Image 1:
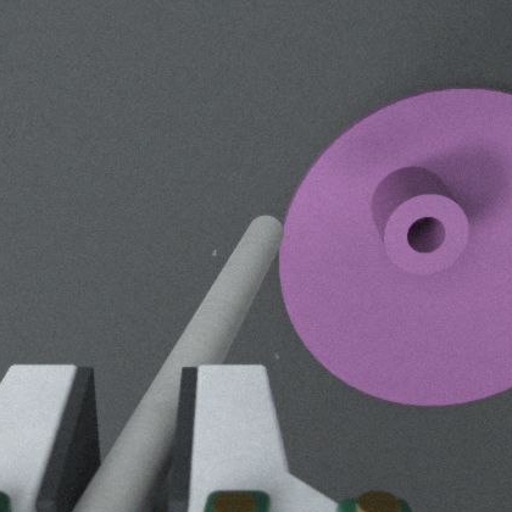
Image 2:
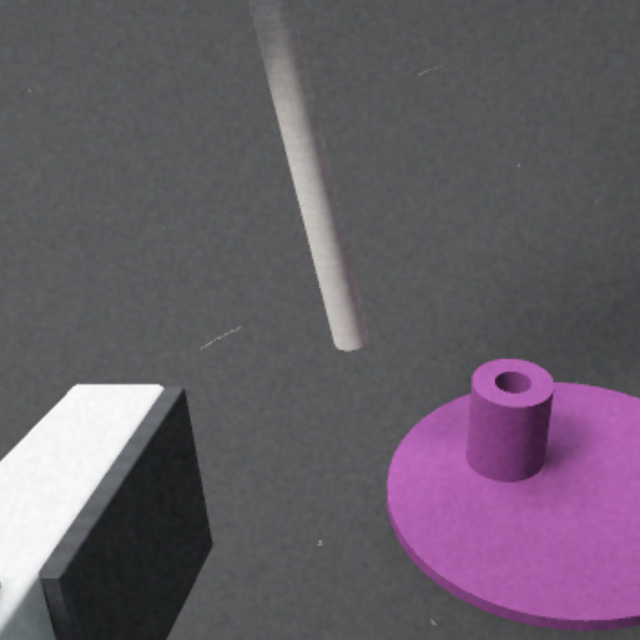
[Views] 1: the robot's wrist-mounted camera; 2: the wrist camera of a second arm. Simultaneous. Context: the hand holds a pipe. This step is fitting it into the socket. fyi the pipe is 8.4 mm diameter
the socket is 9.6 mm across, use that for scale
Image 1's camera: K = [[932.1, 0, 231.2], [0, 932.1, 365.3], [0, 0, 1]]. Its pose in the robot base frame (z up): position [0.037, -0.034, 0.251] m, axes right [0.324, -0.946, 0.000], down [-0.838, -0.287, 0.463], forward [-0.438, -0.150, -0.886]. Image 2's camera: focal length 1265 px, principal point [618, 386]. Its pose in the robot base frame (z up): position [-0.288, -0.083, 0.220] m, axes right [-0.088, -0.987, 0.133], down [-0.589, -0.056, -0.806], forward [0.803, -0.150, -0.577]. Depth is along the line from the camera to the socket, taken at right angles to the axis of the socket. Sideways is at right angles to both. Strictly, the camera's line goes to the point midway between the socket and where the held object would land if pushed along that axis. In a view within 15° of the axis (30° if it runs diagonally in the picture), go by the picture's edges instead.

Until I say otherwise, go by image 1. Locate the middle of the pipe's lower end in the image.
[266, 232]
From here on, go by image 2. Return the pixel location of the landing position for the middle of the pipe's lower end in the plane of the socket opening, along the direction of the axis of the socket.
[351, 390]
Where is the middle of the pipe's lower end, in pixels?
[351, 340]
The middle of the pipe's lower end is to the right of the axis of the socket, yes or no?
No
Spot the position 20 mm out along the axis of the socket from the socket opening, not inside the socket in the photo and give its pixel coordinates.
[520, 317]
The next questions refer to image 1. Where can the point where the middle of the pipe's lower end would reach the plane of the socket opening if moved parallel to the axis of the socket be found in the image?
[264, 212]
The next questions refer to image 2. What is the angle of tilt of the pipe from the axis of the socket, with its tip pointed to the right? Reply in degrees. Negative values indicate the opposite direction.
+11
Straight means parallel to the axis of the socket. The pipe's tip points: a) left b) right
b
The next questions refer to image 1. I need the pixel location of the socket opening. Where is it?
[426, 235]
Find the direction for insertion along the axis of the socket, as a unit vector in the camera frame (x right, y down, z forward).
[0.00, -0.46, 0.89]
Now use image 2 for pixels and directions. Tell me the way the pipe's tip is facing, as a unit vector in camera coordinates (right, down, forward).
[0.06, 0.78, 0.62]
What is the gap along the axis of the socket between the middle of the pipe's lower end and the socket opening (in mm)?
15.3
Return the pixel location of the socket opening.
[513, 382]
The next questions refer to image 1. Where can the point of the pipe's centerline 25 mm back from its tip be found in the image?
[246, 268]
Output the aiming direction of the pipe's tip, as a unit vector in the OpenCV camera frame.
[0.20, -0.43, 0.88]
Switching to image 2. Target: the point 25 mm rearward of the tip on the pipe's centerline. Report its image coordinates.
[330, 252]
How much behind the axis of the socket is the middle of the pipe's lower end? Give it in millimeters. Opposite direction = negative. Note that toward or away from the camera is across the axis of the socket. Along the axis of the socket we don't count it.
-7.8
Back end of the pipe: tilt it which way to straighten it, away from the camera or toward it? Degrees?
Away from the camera, 2°
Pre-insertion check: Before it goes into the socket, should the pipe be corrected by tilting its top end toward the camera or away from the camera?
Its top end should be tilted 2° away from the camera.
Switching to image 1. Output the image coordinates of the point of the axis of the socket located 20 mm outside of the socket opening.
[442, 264]
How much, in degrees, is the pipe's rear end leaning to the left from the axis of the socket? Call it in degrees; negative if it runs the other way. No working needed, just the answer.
+10
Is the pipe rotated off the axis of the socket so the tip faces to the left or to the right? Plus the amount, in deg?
10 deg right
